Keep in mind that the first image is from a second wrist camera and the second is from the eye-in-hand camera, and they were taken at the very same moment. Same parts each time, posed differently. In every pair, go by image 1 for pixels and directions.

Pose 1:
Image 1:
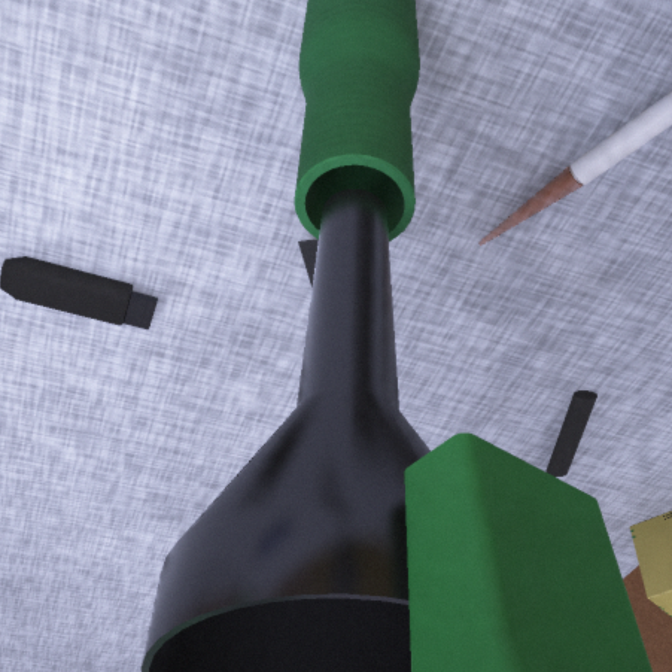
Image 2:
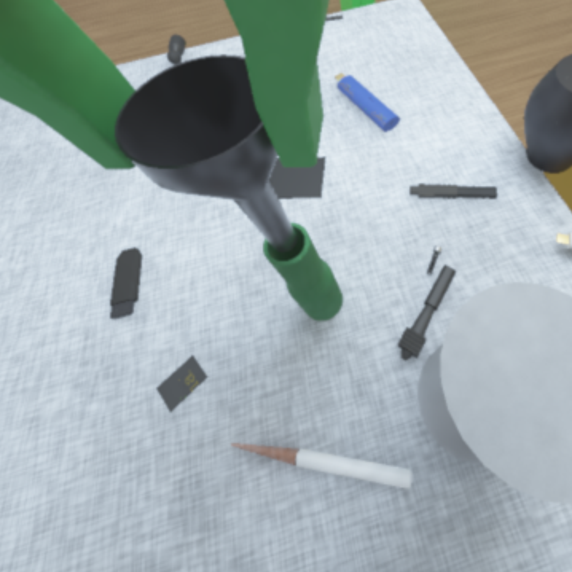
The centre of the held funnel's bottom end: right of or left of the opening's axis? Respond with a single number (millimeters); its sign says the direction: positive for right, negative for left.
0.0
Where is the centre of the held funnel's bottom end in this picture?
(354, 215)

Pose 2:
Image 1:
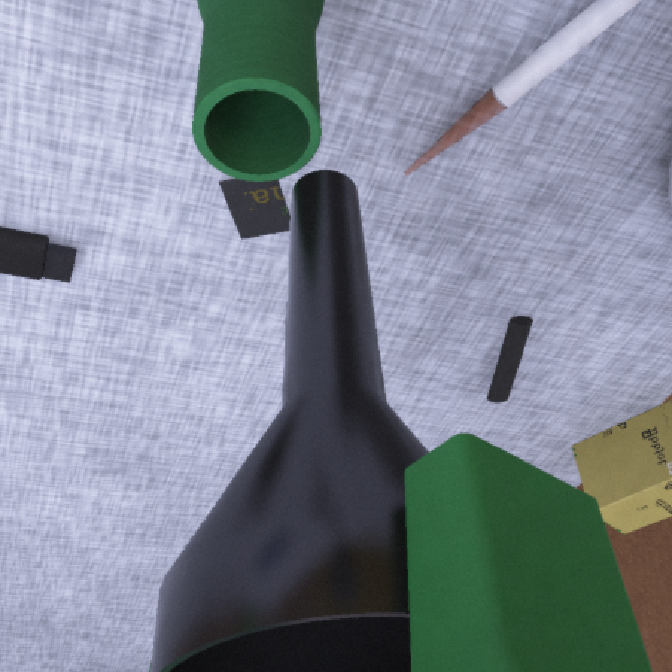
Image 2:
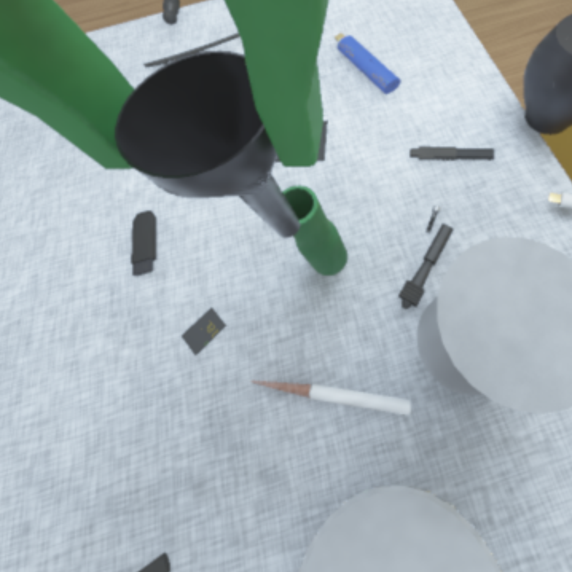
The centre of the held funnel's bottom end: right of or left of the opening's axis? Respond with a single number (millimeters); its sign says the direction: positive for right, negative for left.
11.0
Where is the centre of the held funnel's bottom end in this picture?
(324, 195)

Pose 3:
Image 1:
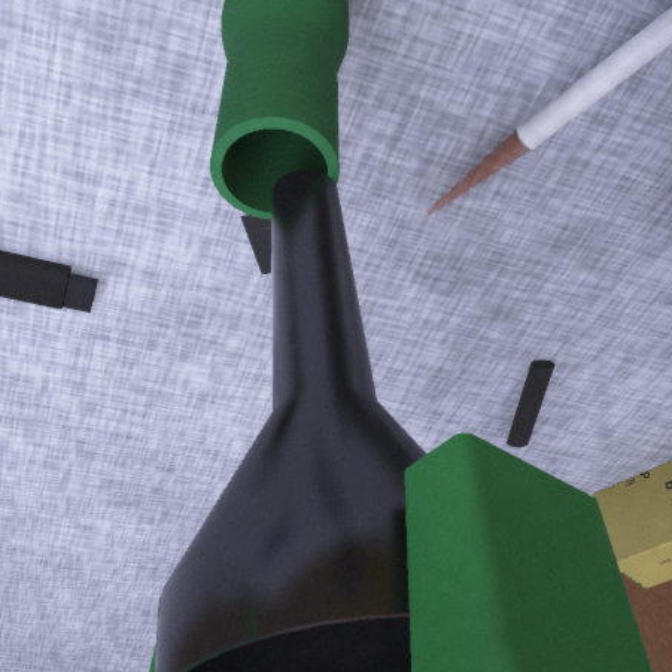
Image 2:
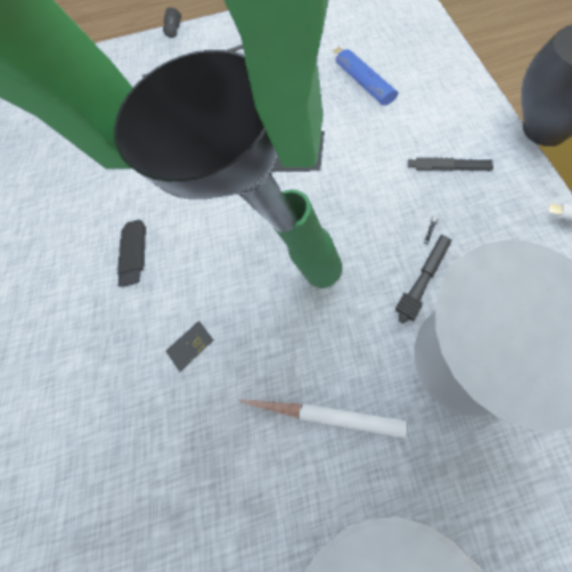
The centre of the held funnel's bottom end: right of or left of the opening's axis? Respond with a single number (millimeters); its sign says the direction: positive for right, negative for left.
5.2
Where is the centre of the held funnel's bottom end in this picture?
(304, 195)

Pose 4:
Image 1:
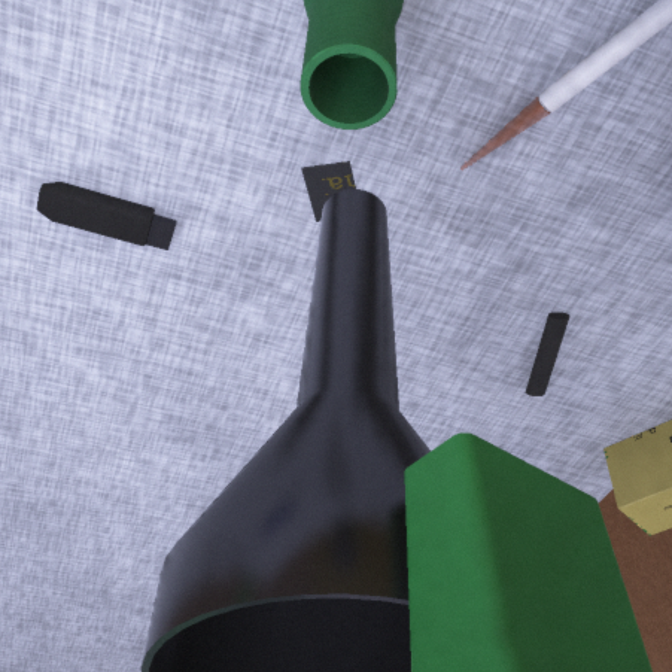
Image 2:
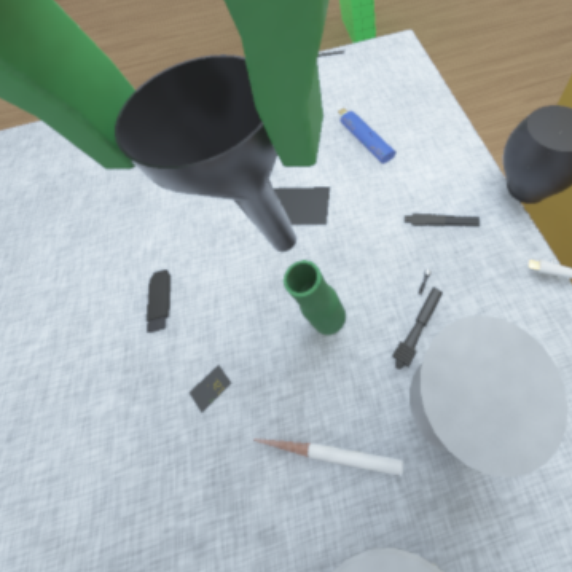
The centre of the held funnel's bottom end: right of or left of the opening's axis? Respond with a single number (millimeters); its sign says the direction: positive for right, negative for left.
2.2
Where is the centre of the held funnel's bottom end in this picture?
(354, 215)

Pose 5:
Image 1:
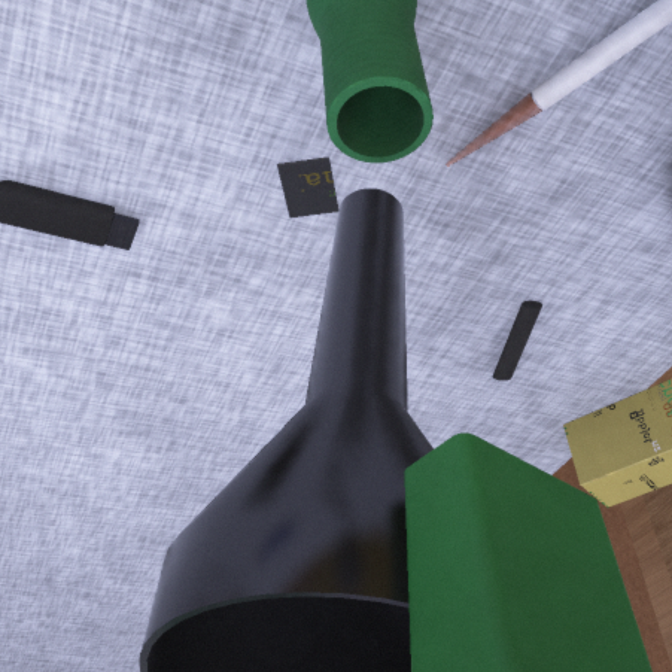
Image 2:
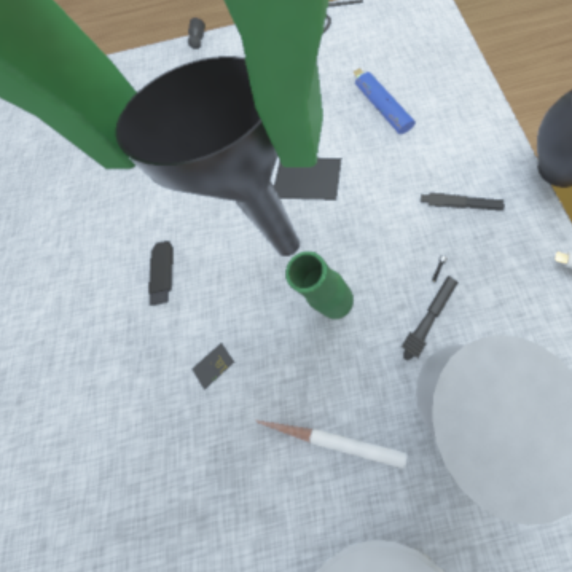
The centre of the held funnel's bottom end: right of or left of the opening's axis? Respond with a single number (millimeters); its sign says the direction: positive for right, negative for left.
-4.0
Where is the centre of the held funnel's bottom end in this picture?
(371, 214)

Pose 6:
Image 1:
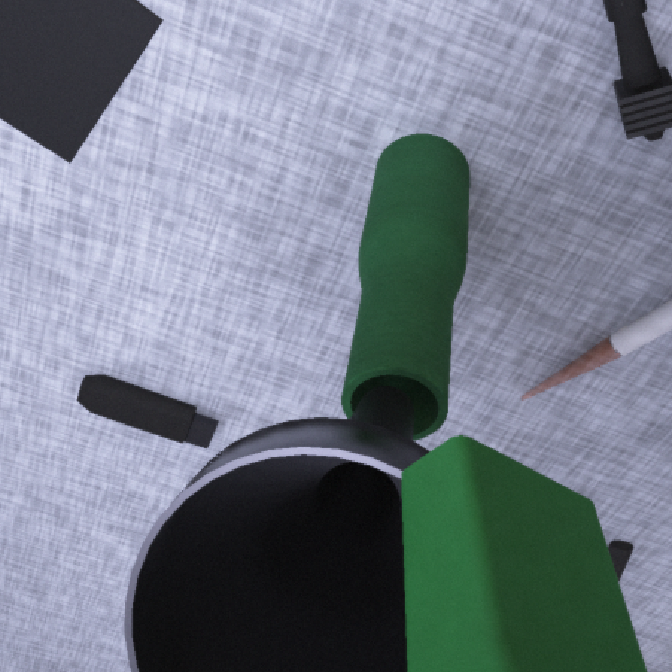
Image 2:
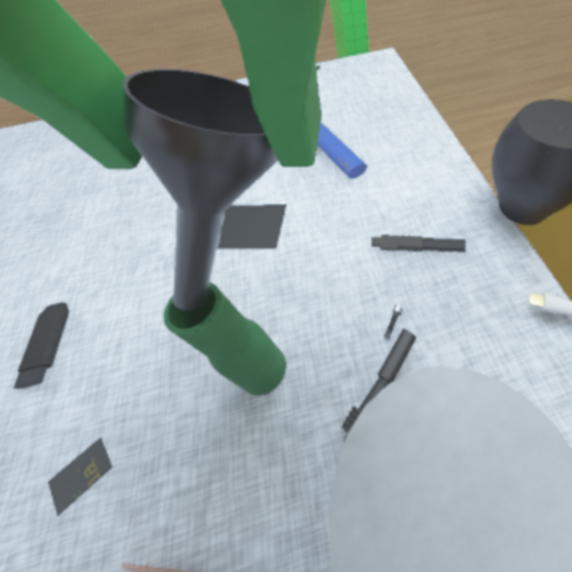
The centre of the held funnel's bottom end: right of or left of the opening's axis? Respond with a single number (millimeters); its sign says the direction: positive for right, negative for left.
-1.4
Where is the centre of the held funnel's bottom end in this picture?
(386, 413)
